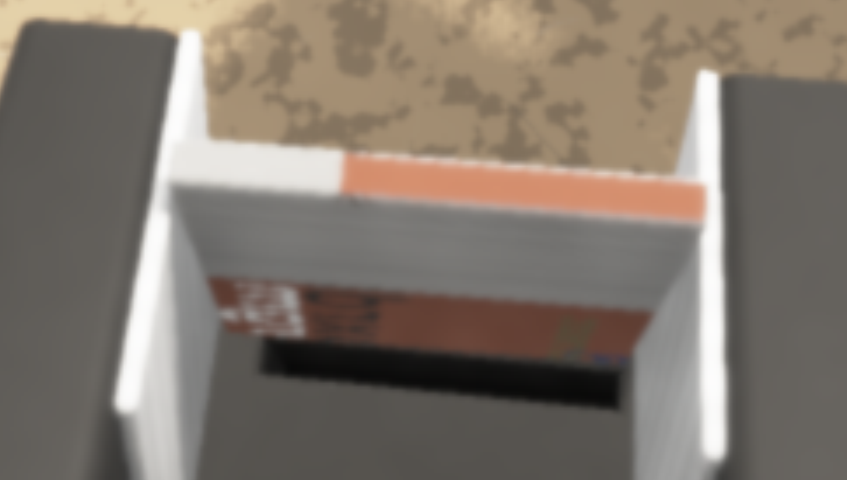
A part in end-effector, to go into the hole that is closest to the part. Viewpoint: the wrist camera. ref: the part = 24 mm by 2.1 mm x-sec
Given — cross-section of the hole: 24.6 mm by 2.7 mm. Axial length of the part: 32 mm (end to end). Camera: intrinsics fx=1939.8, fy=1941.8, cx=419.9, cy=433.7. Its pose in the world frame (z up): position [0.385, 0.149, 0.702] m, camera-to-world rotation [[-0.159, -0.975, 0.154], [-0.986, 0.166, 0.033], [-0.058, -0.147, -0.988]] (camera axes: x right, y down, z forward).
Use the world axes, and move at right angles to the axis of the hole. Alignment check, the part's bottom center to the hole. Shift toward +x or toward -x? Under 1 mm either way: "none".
none

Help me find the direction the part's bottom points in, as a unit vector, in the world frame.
[0.00, 0.07, -1.00]

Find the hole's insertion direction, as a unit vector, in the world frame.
[0.00, 0.00, -1.00]

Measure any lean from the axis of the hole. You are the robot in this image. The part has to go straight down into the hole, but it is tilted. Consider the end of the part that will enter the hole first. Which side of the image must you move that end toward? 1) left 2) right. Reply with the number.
2

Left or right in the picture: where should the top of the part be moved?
Left

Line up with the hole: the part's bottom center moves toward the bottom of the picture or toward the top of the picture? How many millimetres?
0.1 mm up

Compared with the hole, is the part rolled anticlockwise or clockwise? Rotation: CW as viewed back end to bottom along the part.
Anticlockwise

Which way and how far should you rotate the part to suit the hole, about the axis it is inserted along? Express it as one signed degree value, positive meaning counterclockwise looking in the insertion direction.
-2°

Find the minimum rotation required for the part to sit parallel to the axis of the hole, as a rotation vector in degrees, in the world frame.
[-4, 0, 0]
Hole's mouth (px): [439, 372]
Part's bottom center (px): [427, 331]
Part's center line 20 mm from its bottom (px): [434, 248]
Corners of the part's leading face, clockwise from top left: [231, 299], [627, 330], [624, 364], [227, 333]
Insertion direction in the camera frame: [0.06, 0.15, 0.99]
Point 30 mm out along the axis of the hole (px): [411, 270]
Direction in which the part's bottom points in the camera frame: [-0.01, 0.16, 0.99]

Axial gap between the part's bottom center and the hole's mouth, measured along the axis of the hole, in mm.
Can't tell exactly from nearly end-on: about 8 to 22 mm. A look from the side would settle it.
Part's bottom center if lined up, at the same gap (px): [427, 330]
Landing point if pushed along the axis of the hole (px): [439, 374]
